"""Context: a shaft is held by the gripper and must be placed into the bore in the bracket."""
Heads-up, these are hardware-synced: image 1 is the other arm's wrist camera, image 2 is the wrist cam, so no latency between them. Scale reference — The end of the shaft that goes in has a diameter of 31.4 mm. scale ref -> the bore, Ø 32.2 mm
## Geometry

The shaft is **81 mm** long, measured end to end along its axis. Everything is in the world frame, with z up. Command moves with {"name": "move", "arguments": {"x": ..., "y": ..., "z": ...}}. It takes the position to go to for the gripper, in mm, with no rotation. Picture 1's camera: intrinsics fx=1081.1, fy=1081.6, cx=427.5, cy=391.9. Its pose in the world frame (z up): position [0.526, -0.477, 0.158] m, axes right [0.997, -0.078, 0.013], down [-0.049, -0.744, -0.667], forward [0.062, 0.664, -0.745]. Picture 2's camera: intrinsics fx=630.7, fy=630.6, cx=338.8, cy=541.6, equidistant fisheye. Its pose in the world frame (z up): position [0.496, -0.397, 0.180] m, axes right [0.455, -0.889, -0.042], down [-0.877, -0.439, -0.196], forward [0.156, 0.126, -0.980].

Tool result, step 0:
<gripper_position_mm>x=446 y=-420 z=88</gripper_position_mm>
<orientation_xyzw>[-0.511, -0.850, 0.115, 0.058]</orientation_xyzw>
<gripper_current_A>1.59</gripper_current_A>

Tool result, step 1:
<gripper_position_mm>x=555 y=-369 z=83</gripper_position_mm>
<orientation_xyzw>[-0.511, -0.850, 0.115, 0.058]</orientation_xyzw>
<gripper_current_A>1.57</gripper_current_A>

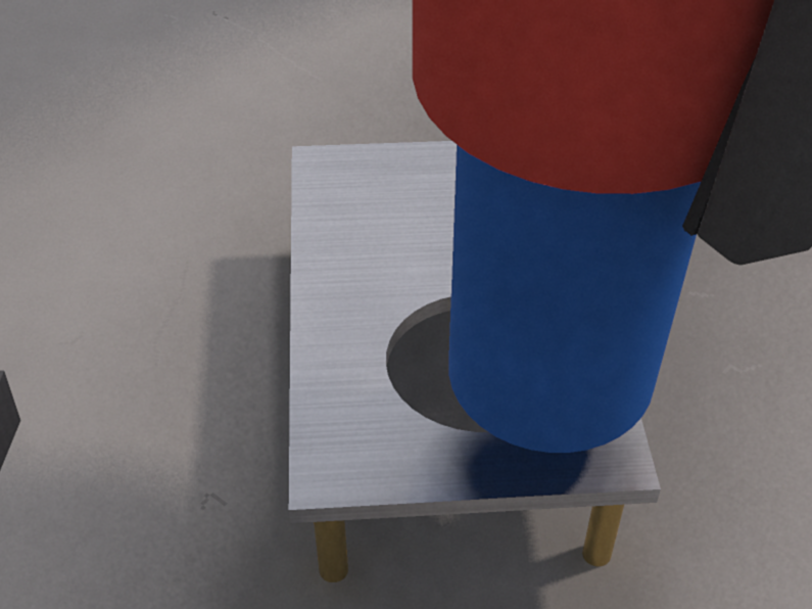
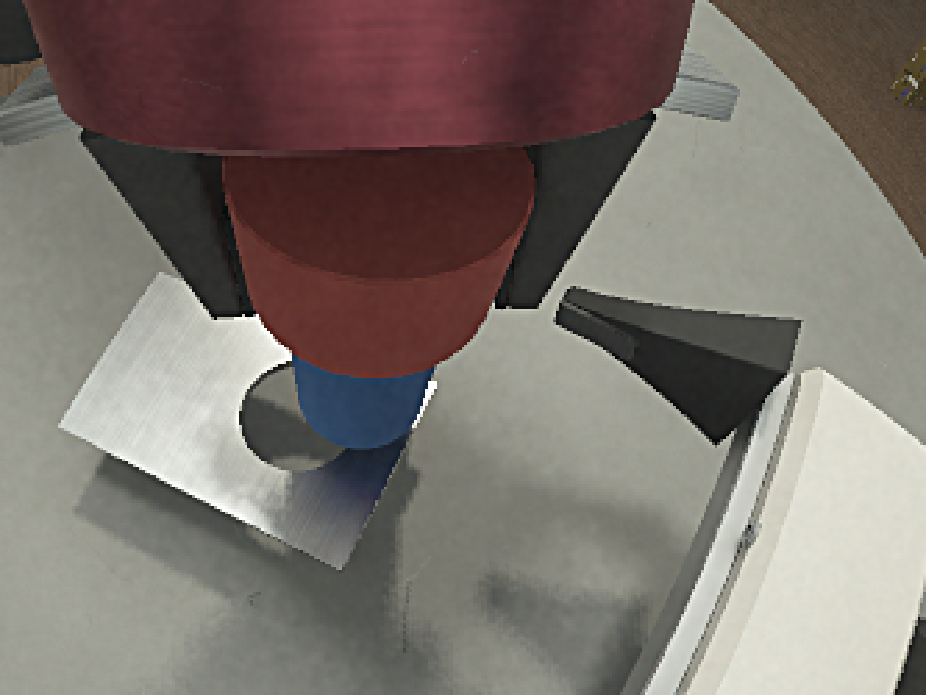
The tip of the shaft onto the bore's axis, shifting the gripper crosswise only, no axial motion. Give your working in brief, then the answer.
Now at x=555 y=-369 z=83
Move by x=-9 y=14 z=0
x: 555 - 9 = 546
y: -369 + 14 = -355
z: 83 + 0 = 83
Answer: {"name": "move", "arguments": {"x": 546, "y": -355, "z": 83}}
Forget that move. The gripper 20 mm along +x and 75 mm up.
{"name": "move", "arguments": {"x": 575, "y": -369, "z": 158}}
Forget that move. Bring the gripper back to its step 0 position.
{"name": "move", "arguments": {"x": 446, "y": -420, "z": 88}}
